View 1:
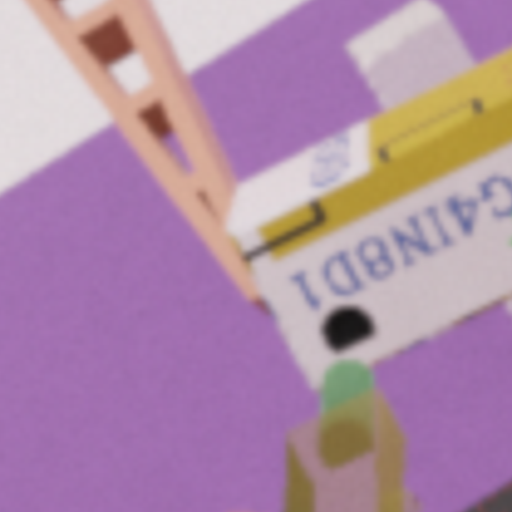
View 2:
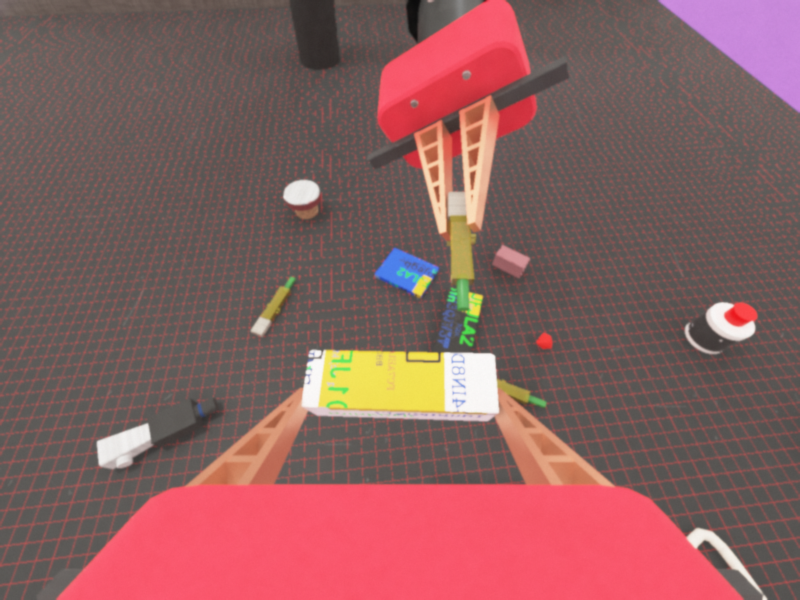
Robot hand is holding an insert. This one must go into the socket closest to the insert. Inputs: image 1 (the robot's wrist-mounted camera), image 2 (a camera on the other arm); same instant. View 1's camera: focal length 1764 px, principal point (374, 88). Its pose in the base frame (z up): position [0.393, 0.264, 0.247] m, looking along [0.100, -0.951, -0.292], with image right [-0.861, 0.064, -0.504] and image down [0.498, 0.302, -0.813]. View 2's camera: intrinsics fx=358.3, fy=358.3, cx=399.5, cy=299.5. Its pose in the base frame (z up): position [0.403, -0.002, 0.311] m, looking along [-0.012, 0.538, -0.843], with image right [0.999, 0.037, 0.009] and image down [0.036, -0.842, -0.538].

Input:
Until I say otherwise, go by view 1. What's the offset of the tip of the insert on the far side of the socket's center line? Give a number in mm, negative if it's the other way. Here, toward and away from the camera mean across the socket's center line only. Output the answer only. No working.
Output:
-3.2
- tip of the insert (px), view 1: (348, 382)
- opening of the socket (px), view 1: (348, 330)
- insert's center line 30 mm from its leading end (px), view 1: (343, 497)
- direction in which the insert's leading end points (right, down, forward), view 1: [0.00, -0.20, 0.98]
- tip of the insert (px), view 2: (463, 309)
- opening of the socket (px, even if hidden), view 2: (469, 365)
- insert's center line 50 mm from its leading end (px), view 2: (460, 224)
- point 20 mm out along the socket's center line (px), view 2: (467, 323)
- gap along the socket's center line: 26.2 mm
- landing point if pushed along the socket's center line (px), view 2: (465, 363)
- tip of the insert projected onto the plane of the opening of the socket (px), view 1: (350, 306)
